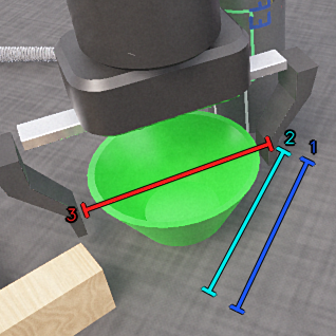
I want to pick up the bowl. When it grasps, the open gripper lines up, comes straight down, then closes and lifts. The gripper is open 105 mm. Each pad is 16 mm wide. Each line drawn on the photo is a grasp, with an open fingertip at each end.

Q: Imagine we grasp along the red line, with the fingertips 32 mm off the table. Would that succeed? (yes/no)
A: yes
